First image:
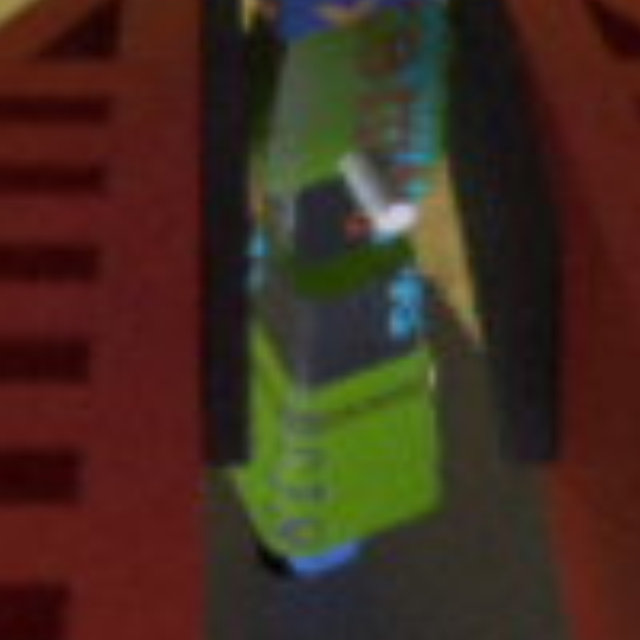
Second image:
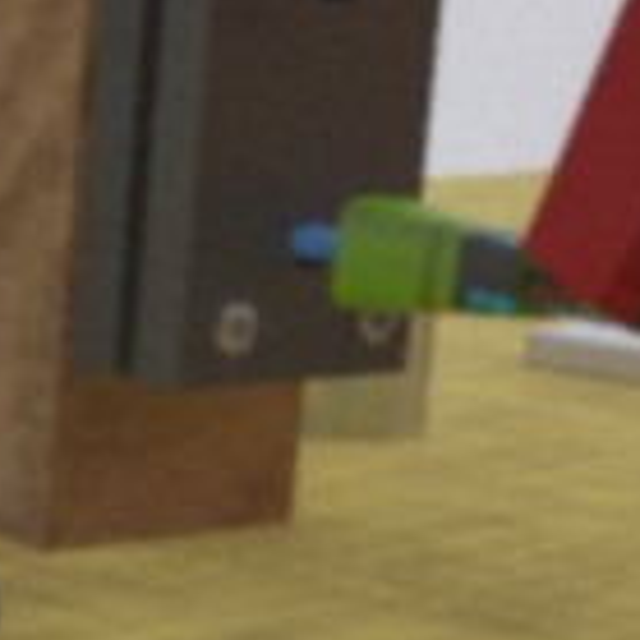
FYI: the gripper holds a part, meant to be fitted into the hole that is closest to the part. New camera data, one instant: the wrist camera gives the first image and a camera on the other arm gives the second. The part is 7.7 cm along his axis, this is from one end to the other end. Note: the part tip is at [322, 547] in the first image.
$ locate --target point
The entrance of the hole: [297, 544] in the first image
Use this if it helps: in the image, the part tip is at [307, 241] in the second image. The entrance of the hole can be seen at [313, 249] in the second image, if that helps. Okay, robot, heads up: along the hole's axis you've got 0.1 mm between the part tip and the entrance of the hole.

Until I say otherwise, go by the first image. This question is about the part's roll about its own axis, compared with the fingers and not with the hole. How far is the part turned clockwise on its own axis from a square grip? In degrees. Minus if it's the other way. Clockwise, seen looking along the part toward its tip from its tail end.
-23
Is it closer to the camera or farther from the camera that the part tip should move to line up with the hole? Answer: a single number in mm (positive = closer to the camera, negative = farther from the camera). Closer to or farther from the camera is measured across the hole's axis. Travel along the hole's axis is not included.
0
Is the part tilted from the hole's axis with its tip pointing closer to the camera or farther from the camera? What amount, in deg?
0°
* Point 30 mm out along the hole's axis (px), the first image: [311, 175]
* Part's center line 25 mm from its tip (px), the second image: [535, 281]
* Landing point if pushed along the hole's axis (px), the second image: [306, 241]
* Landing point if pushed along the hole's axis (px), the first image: [322, 549]
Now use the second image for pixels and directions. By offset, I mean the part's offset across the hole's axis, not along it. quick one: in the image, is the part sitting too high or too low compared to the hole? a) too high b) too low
a
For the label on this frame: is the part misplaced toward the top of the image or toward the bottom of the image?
Top
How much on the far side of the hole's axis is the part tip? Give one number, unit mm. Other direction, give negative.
-1
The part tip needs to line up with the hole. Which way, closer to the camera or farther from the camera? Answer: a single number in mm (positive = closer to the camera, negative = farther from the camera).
-1
